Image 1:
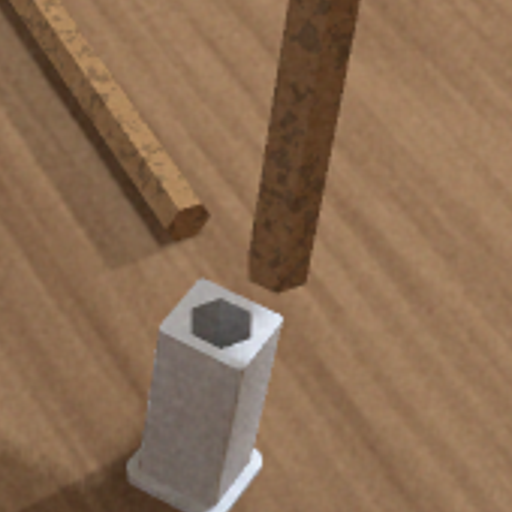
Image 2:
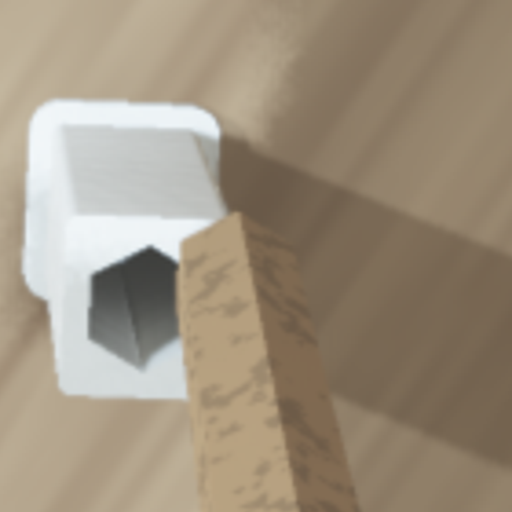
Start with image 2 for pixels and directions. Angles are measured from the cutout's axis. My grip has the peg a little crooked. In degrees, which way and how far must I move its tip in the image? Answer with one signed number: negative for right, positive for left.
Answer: 3°

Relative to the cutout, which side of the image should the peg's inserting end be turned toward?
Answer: Left

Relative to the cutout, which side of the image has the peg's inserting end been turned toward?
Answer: Right

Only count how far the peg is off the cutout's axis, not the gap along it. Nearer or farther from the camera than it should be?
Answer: nearer

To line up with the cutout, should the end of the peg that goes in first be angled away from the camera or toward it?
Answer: away

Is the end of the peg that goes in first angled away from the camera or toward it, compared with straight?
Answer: toward

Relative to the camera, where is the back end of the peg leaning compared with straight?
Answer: Away from the camera

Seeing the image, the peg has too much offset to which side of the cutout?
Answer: The right

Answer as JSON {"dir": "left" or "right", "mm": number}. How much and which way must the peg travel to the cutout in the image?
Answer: {"dir": "left", "mm": 7}
